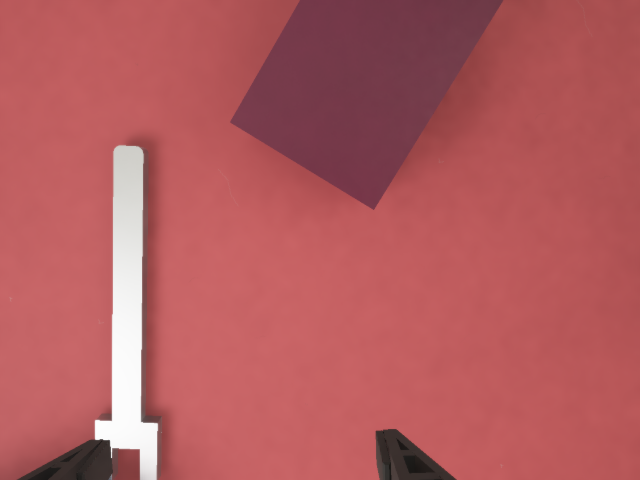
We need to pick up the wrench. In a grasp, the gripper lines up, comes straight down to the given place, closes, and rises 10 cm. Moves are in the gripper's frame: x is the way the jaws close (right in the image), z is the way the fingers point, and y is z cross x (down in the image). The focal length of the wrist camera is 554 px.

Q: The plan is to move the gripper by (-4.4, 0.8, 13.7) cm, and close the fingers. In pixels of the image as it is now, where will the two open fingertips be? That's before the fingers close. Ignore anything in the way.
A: (127, 330) and (254, 325)

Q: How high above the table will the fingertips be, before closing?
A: 0.4 cm

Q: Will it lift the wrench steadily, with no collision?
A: No.
